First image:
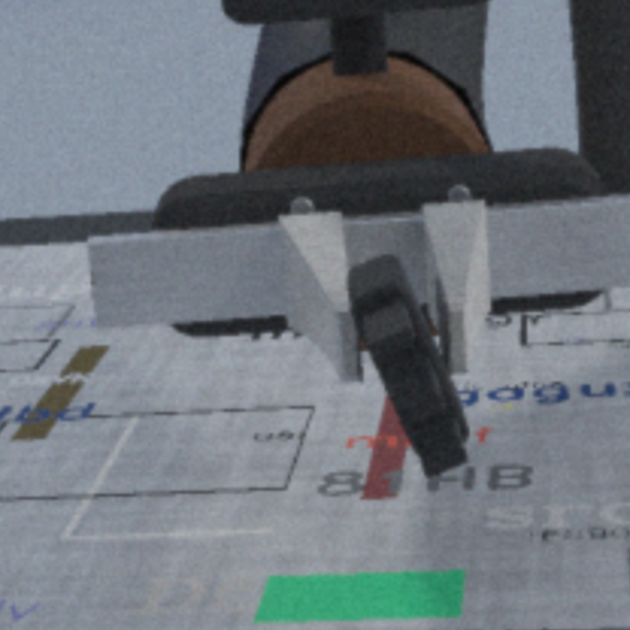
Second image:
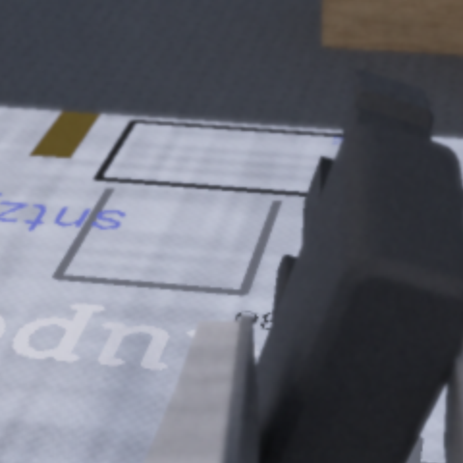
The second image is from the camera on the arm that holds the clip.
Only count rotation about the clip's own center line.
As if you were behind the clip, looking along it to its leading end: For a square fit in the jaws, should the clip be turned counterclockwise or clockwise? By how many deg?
Counterclockwise, 19 deg
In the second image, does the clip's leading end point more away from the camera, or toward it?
Away
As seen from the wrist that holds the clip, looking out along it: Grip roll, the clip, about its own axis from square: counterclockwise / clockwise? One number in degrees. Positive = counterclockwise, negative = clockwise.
-19
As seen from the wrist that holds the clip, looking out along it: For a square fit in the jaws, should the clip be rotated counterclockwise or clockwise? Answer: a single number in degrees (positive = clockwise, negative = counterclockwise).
-19
